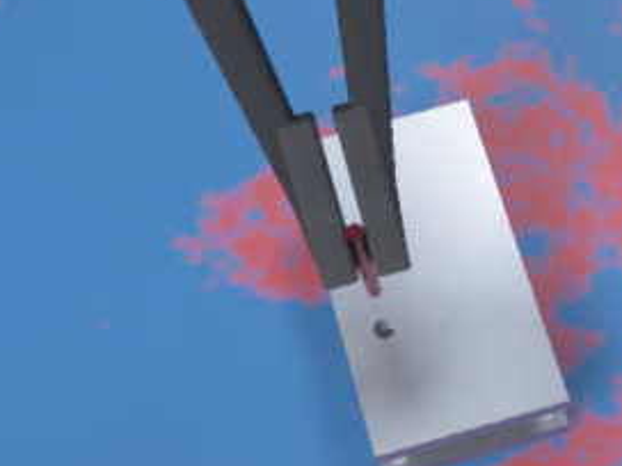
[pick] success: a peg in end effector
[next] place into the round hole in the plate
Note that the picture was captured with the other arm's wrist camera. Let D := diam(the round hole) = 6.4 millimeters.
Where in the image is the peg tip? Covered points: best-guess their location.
(374, 290)

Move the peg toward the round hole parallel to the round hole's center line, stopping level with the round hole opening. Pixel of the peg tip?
(383, 318)

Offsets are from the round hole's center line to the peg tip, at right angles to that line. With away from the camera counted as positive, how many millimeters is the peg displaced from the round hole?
3.2 mm

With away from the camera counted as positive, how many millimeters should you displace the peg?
-3.2 mm

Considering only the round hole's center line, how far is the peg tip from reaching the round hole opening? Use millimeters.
17.3 mm

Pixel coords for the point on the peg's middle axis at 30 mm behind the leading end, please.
(359, 247)

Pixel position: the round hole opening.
(384, 328)

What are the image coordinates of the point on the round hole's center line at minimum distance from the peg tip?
(374, 300)

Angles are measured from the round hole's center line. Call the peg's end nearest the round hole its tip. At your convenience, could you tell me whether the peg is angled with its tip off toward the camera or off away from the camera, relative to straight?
Away

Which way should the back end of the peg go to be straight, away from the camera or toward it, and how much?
Away from the camera, 8 degrees.
